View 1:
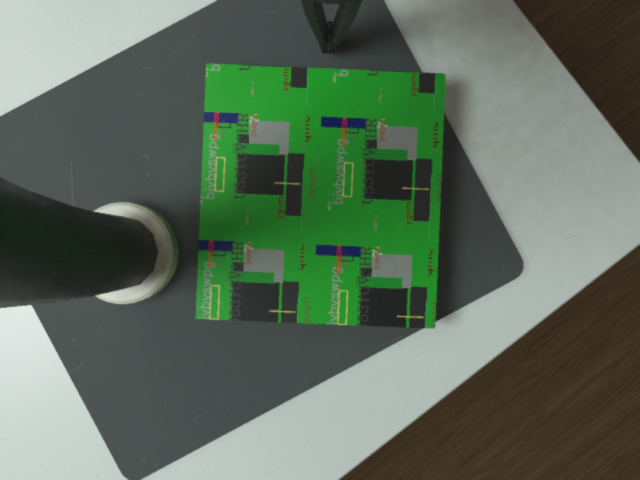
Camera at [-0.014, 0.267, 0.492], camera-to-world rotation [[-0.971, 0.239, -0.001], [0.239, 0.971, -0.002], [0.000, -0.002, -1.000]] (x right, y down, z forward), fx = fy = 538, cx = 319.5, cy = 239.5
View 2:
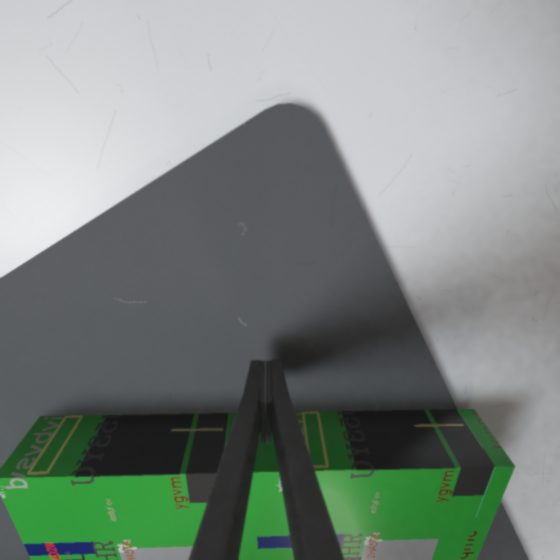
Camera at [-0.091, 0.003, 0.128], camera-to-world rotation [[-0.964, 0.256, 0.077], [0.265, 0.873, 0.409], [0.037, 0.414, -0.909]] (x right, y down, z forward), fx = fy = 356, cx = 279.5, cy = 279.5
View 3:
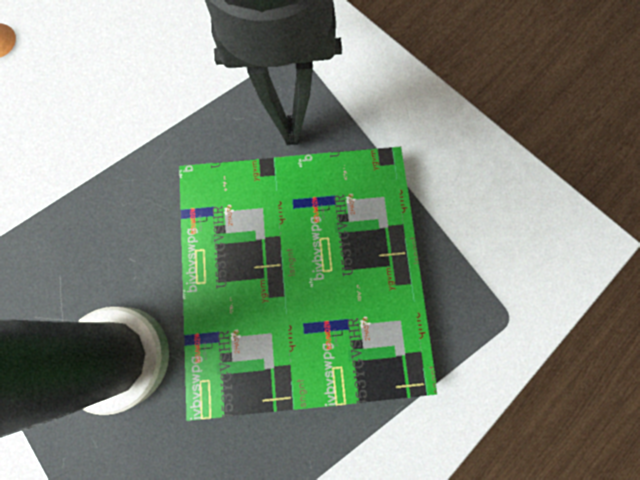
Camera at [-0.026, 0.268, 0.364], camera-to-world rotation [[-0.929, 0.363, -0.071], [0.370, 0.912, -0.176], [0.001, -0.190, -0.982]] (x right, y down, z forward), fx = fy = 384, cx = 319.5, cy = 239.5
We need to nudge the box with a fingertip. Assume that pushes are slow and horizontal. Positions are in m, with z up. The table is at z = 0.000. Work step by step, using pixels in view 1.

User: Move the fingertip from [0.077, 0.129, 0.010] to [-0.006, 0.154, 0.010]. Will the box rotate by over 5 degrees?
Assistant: Center of mass: [320, 197]
Path: [184, 115] to [281, 119]
Looking along the push, its line passes 0.069 m left of the center of mass.
Pushing on the left turns it clockwise.
Answer: Yes.
